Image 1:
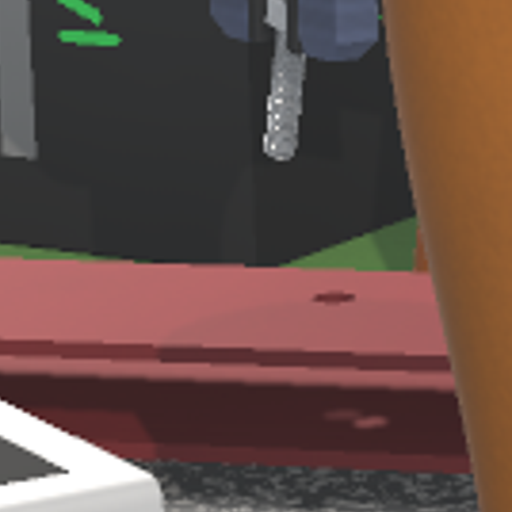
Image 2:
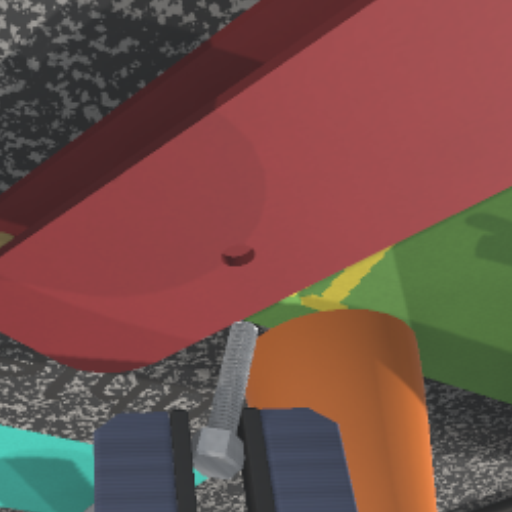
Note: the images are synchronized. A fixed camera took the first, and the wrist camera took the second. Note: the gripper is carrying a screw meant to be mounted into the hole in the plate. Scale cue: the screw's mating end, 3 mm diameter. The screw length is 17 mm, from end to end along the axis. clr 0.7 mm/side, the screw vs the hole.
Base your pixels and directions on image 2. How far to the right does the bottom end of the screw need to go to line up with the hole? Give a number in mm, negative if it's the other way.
0.6

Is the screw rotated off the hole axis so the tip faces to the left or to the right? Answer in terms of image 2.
right

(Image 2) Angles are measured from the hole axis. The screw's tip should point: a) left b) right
a

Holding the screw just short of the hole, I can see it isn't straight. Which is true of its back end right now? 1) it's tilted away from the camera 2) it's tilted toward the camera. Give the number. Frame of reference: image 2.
2

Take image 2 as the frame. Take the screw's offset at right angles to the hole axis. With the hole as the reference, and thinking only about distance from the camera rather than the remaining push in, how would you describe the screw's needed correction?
Further from the camera

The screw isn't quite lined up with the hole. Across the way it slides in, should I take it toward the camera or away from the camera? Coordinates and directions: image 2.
away
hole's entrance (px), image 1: (333, 297)
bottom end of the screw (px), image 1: (279, 152)
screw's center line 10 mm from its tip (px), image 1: (289, 60)
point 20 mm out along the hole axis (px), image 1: (327, 101)
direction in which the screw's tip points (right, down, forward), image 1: [-0.15, 0.84, 0.52]
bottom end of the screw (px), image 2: (244, 329)
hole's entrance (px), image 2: (237, 255)
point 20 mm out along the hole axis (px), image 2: (259, 393)
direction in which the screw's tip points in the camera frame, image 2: [0.27, -0.75, 0.60]
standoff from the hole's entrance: 16.2 mm
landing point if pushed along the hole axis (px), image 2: (227, 217)
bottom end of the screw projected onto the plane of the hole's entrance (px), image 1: (285, 312)

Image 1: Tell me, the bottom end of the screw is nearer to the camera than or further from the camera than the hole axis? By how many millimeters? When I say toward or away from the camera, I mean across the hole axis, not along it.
nearer, 5.7 mm

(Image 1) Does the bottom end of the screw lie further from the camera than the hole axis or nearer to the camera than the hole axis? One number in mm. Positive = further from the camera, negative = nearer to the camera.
-5.7
